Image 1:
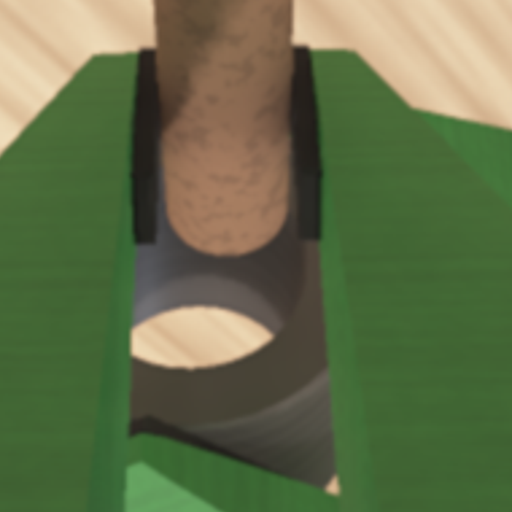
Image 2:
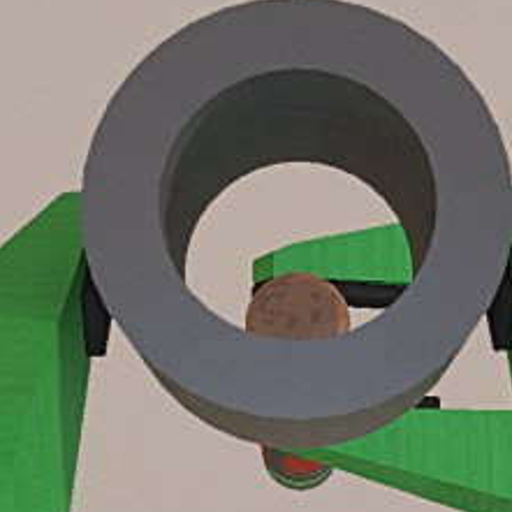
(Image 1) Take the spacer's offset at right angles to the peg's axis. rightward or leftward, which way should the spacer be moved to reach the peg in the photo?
rightward
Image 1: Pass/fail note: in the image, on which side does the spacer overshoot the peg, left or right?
Left
